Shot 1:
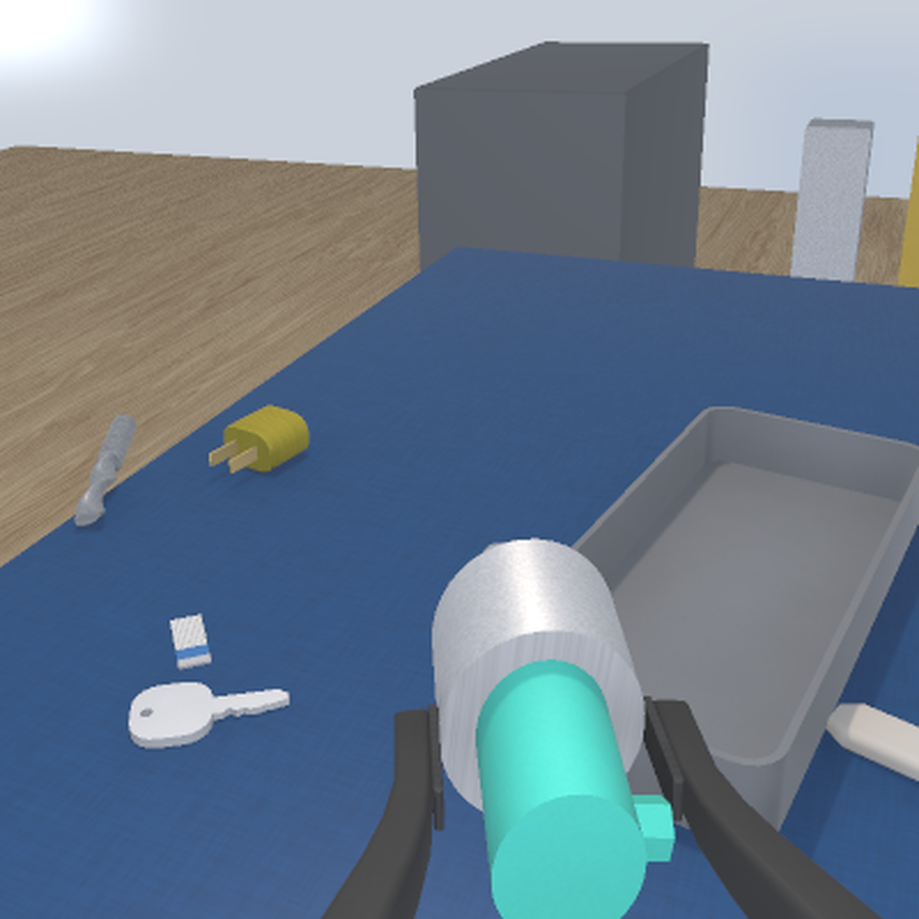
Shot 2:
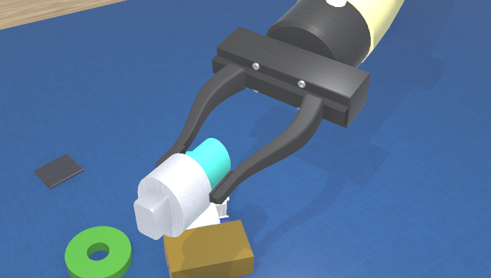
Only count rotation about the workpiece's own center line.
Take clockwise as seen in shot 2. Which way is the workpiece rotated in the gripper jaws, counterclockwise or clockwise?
counterclockwise
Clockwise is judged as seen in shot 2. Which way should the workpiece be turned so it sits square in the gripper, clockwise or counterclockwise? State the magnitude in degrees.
clockwise, 6°
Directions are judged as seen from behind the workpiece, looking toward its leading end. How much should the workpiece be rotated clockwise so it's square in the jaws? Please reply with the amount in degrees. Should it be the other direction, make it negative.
-6
